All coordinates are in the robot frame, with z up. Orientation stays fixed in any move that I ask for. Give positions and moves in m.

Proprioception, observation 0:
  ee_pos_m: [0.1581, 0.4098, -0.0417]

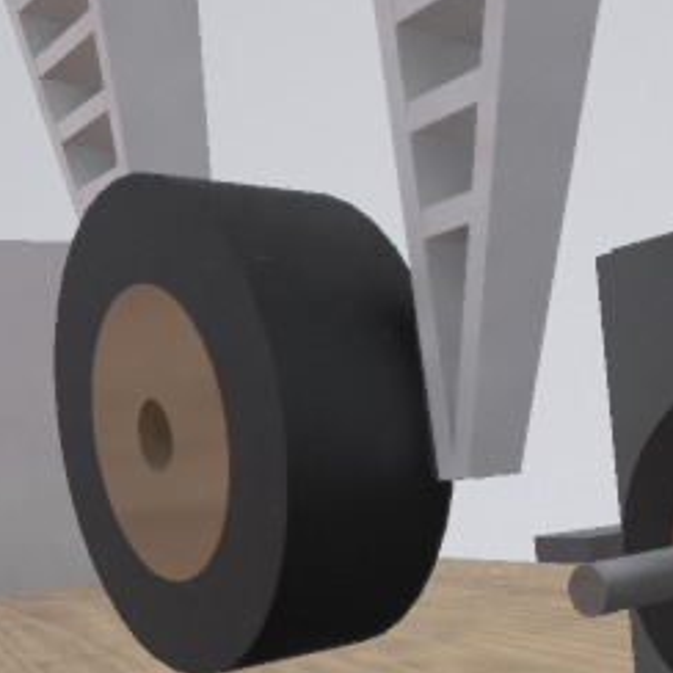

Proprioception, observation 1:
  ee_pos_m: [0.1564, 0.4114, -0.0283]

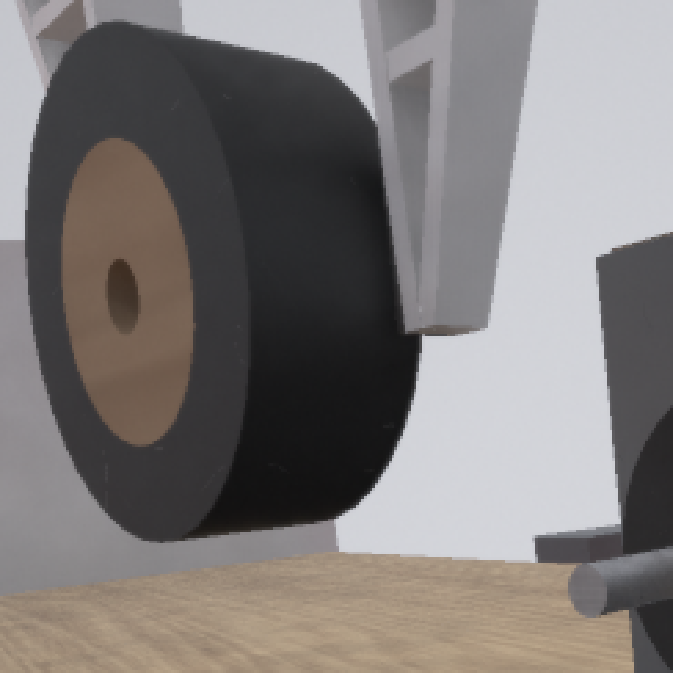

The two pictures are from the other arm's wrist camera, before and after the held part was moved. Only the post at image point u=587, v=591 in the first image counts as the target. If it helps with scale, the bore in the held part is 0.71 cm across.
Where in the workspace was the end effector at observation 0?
[0.1581, 0.4098, -0.0417]
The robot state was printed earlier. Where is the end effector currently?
[0.1564, 0.4114, -0.0283]
